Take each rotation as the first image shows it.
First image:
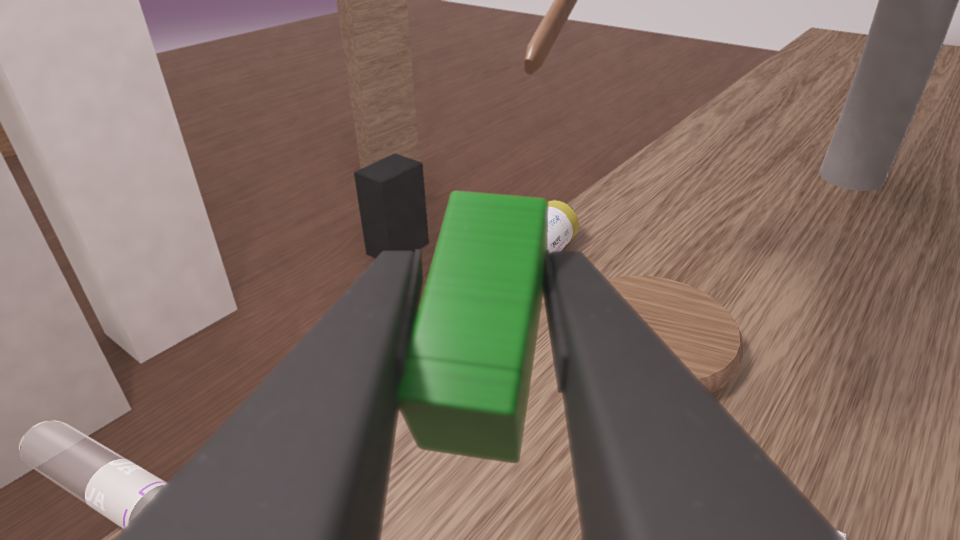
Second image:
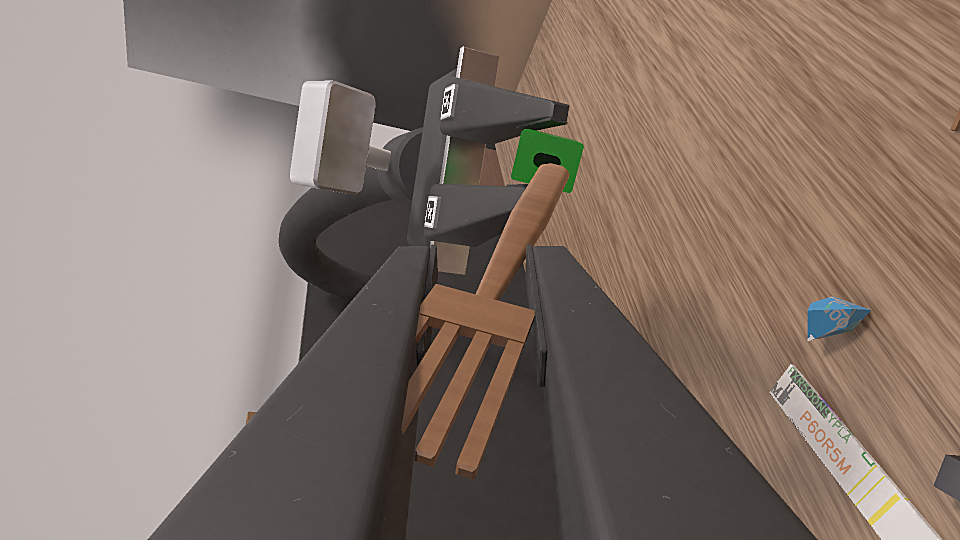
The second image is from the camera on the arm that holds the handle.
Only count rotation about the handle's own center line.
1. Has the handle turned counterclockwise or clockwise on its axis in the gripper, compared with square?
Counterclockwise

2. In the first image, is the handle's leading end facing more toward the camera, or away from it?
Toward
